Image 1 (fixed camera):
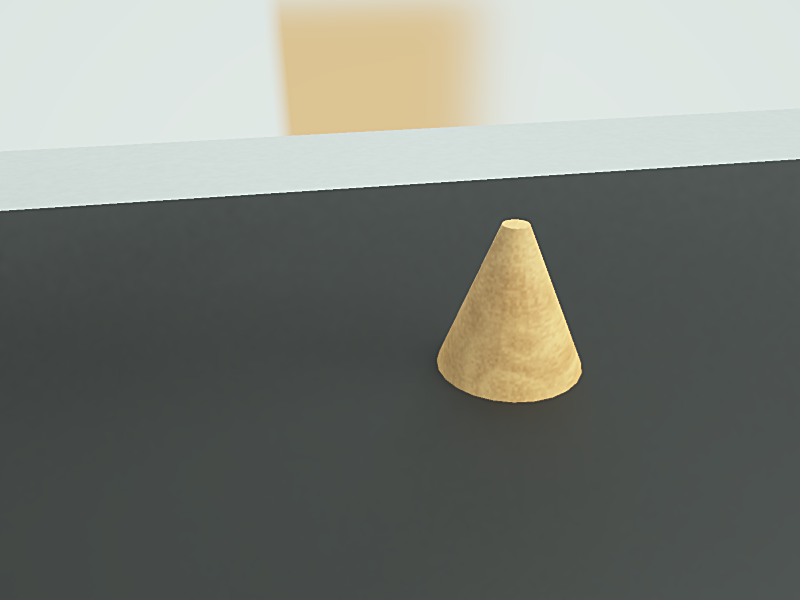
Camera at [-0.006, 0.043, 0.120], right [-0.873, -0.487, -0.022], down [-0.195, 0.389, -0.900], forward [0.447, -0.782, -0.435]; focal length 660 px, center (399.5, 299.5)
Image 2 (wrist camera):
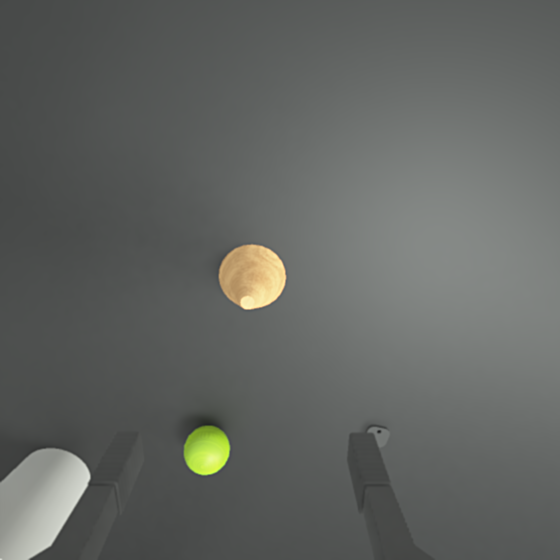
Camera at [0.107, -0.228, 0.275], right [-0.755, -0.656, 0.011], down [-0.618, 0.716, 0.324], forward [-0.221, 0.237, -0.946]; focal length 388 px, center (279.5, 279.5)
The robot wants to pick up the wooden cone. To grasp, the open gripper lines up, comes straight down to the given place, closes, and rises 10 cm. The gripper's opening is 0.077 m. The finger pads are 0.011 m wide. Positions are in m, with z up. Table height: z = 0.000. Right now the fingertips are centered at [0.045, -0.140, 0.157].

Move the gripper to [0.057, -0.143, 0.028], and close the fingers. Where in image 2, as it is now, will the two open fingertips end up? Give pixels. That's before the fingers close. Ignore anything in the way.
[193, 295] and [306, 296]

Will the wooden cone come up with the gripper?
Yes

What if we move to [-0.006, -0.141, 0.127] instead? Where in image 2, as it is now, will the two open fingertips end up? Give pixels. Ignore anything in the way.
[254, 452] and [414, 453]

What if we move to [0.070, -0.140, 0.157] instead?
[85, 410] and [298, 410]

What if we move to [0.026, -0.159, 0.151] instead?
[219, 429] and [415, 429]

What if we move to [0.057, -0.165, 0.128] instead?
[175, 344] and [356, 346]

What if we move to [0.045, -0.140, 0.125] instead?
[165, 394] and [335, 395]

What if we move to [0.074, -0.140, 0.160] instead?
[72, 409] and [291, 410]
